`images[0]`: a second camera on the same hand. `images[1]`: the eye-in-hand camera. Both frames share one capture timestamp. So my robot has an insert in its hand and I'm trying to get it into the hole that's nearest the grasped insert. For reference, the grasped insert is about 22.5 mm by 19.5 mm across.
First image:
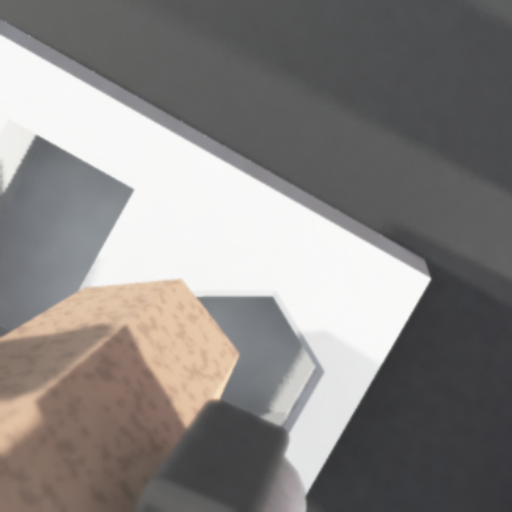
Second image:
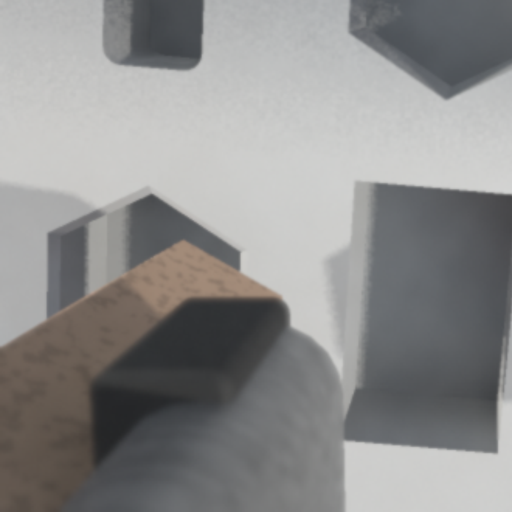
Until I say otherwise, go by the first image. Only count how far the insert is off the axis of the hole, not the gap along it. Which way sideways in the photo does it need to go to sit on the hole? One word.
right
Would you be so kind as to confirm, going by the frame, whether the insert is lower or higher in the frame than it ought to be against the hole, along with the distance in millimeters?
Higher, 5 mm
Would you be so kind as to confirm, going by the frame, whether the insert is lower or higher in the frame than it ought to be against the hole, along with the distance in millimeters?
Higher, 5 mm
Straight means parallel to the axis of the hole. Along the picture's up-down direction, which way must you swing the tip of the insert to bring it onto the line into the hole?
Downward
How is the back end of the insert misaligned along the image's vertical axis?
Tilted down
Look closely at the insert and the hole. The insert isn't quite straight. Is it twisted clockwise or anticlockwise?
anticlockwise
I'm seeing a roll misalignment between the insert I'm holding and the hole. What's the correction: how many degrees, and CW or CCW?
5° CW
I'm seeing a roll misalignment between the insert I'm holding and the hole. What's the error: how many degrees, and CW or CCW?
5° CCW
